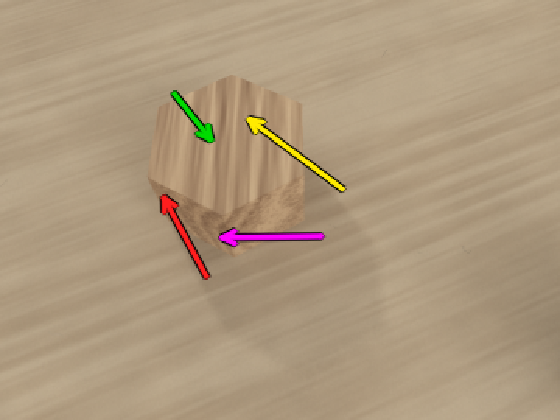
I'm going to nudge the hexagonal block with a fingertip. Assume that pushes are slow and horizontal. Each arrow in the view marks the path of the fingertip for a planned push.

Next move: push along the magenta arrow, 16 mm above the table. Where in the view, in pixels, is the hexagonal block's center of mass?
[233, 165]

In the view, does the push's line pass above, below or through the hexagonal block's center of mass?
Below it

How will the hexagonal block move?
It slides, and turns clockwise by about 15° (seen from above).
